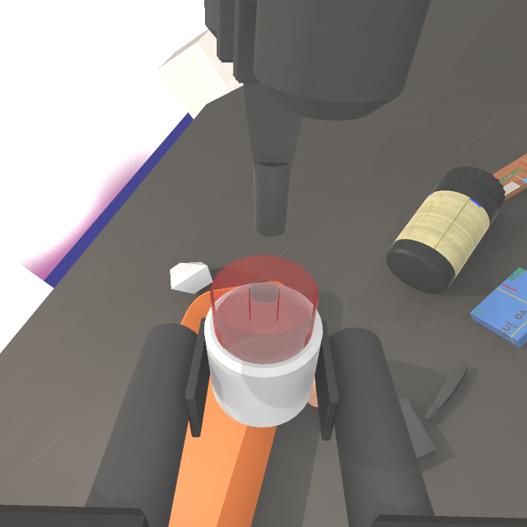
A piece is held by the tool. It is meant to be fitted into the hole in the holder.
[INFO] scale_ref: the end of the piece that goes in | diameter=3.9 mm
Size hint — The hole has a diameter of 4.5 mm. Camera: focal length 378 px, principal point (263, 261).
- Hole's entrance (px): (264, 290)
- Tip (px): (270, 227)
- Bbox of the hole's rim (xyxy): [248, 279, 279, 302]
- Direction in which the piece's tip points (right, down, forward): [-0.01, 0.74, 0.67]
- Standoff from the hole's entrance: 13 mm
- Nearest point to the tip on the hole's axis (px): (265, 218)
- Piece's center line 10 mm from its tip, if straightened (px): (273, 146)
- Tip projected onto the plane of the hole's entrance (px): (268, 299)

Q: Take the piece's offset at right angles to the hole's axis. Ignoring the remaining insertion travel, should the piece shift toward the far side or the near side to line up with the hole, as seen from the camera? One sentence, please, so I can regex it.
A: It should shift toward the far side.

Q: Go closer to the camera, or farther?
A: Farther.

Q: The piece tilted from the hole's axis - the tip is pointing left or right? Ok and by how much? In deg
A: 0.0°
